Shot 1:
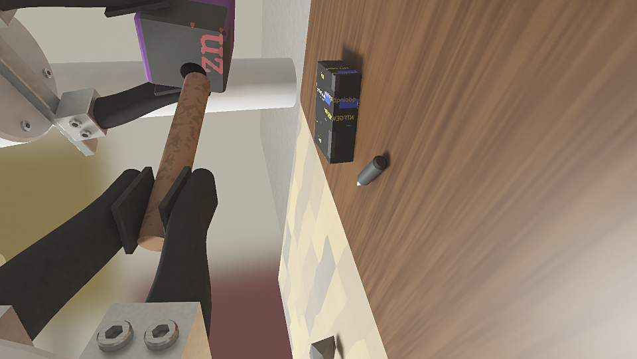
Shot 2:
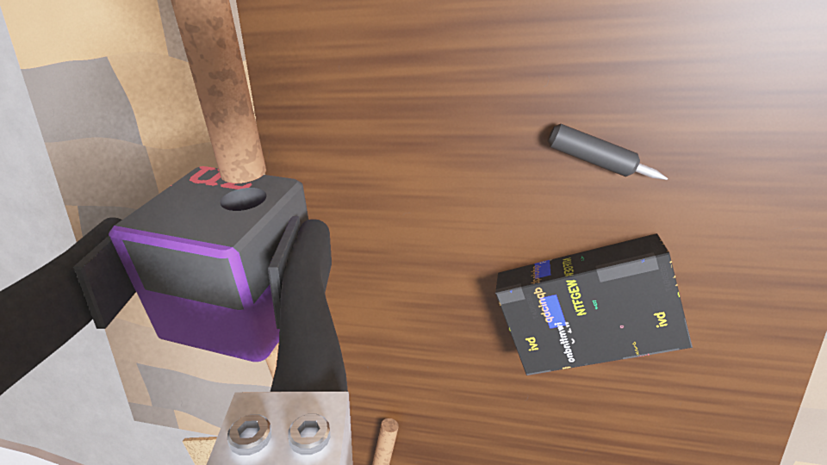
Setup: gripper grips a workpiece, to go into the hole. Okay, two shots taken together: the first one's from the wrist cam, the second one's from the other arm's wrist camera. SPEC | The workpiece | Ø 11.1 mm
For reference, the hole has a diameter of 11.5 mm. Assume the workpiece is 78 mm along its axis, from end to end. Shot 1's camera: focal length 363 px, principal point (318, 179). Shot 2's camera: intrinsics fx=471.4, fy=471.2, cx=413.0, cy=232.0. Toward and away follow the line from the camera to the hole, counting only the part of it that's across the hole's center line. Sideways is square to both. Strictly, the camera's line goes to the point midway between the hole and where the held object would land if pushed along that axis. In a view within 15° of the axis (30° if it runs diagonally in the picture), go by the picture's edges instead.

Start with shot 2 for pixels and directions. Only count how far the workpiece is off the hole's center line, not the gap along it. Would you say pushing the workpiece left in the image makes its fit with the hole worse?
No
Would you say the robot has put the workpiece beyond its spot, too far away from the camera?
Yes
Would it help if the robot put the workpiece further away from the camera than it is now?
No
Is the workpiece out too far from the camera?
Yes
